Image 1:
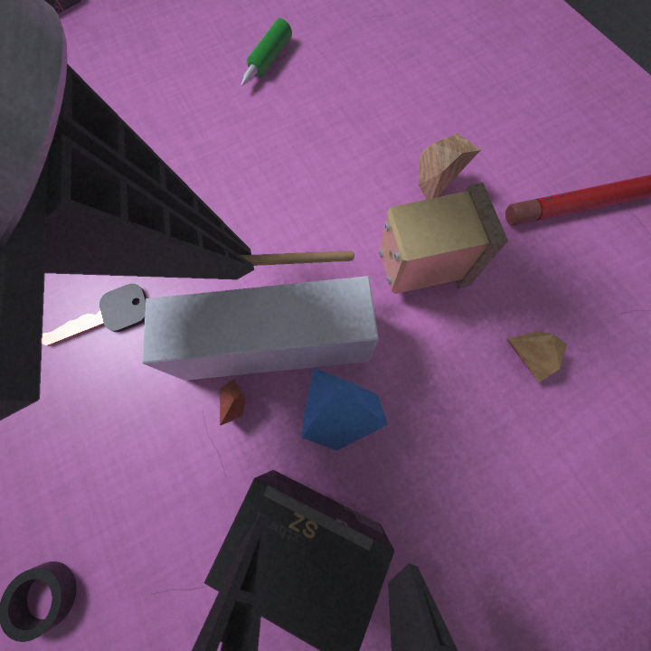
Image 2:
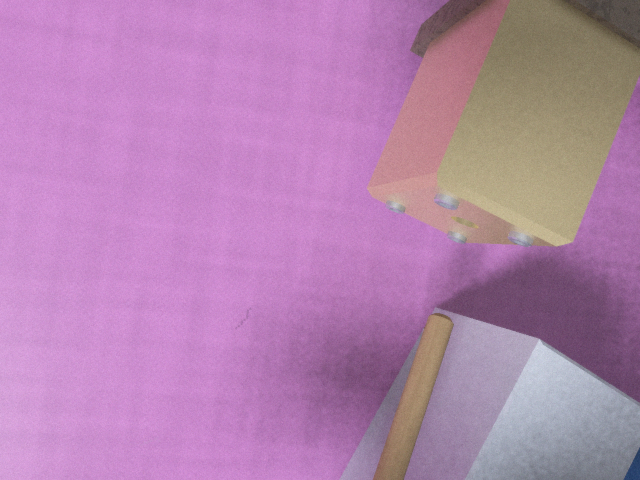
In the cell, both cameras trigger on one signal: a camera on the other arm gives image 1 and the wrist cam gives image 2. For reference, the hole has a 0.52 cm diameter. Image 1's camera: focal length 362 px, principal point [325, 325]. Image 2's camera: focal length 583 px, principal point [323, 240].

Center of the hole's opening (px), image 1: [390, 255]
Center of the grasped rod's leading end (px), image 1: [353, 255]
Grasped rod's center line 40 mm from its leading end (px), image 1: [258, 260]
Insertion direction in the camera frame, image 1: [0.98, -0.22, 0.04]
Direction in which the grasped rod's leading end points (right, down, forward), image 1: [0.96, -0.09, 0.25]
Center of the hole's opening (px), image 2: [464, 222]
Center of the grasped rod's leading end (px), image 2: [442, 316]
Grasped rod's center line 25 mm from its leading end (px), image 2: [392, 467]
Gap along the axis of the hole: 17.4 mm
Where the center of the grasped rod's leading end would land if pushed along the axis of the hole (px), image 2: [482, 221]
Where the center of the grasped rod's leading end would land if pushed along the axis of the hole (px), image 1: [392, 247]

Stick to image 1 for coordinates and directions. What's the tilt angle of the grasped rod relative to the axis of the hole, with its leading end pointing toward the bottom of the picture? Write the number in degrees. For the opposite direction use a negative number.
9

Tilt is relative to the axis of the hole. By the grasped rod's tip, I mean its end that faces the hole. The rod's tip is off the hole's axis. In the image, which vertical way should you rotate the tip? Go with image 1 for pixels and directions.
Up

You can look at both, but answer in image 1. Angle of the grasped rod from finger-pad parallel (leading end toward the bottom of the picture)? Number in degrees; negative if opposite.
2

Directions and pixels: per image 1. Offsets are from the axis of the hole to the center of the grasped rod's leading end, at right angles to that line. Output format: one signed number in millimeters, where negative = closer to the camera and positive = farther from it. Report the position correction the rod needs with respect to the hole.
5.8

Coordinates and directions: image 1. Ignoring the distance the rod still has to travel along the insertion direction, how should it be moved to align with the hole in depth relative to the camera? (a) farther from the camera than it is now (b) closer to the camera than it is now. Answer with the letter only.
a

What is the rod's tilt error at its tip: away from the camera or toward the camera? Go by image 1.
The tip is off by 12° away from the camera.

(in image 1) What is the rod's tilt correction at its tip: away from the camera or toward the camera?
The tip needs 12° toward the camera.

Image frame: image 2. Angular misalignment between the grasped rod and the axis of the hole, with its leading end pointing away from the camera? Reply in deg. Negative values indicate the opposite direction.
14

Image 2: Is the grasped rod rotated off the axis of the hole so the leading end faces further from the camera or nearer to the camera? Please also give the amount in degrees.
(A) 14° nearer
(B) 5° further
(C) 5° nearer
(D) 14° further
D
